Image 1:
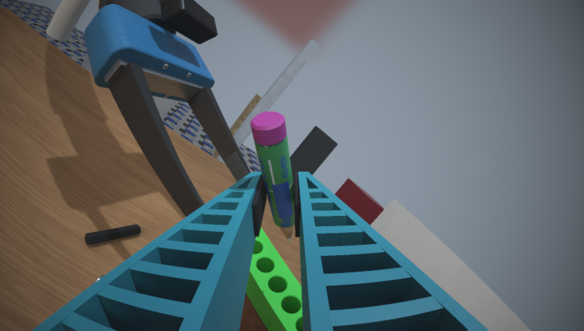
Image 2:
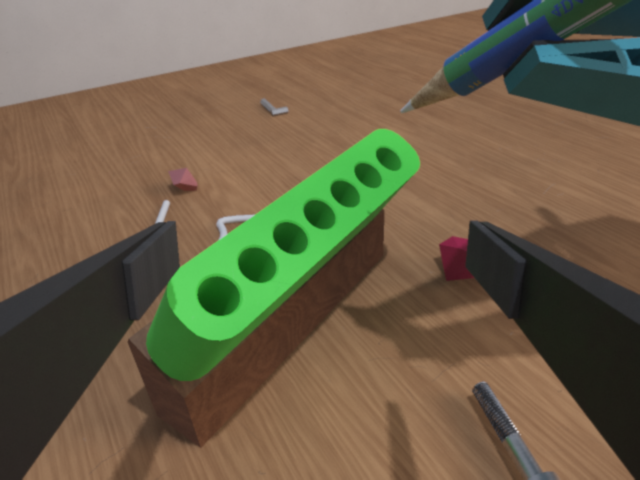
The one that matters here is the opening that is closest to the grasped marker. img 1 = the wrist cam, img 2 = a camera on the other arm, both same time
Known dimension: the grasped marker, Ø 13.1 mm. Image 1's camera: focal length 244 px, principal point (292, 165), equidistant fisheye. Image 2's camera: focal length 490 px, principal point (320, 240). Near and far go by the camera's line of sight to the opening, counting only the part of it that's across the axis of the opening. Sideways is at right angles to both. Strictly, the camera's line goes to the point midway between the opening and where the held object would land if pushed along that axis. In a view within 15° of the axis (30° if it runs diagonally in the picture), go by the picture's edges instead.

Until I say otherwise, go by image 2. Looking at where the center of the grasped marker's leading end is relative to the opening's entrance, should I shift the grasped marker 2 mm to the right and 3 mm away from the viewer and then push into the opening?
Not yet. Tilt the grasped marker's back end 17.1 degrees to the left and 5.9 degrees away from the viewer, pivoting on its leading end. Then make that move, and slide it straight in.
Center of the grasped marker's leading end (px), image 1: (289, 241)
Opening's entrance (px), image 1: (277, 283)
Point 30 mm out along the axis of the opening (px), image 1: (284, 263)
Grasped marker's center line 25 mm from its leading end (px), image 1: (285, 217)
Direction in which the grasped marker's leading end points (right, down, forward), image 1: [0.09, 0.75, 0.66]
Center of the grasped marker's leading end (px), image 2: (401, 111)
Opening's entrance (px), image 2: (346, 192)
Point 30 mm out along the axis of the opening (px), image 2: (381, 148)
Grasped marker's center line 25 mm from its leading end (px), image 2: (457, 76)
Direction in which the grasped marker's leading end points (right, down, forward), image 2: [-0.58, 0.24, 0.78]
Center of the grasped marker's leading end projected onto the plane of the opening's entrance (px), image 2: (338, 193)
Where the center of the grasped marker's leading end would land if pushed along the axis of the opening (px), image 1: (277, 279)
